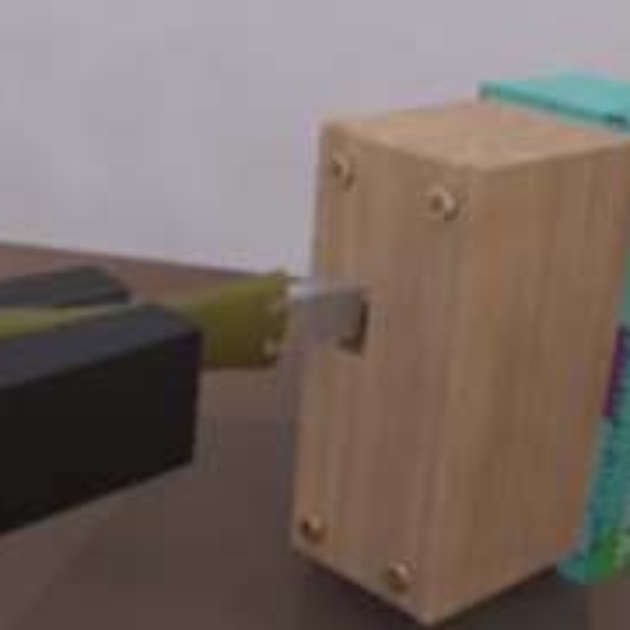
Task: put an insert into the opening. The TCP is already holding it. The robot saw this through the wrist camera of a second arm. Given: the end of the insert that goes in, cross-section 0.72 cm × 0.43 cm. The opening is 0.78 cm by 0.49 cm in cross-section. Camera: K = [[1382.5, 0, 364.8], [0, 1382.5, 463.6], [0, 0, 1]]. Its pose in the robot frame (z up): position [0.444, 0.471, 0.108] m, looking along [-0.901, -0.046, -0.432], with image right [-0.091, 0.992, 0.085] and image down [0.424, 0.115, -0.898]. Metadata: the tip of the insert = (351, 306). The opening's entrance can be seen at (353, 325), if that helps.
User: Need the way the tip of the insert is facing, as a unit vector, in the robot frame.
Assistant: [-0.76, 0.65, -0.06]
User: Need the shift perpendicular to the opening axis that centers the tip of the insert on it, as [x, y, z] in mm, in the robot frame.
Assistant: [0.1, 0.1, -2.7]
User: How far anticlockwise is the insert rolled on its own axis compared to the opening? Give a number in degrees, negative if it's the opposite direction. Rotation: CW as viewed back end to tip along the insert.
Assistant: -3
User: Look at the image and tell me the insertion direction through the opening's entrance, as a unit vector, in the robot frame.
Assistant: [-0.78, 0.63, 0.00]
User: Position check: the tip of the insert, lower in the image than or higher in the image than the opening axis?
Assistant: Higher
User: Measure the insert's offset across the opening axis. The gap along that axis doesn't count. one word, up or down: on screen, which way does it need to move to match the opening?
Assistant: down
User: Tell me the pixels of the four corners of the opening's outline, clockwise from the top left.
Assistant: (342, 292), (368, 303), (363, 357), (338, 346)
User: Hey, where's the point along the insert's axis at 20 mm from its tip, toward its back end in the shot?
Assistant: (237, 325)
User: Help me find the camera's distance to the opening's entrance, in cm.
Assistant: 18.8 cm
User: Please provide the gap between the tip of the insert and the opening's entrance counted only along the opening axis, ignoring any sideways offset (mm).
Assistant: 0.4 mm
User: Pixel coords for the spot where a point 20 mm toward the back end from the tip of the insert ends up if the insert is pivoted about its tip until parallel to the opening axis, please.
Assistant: (239, 335)
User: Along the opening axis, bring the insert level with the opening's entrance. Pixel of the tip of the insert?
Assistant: (354, 306)
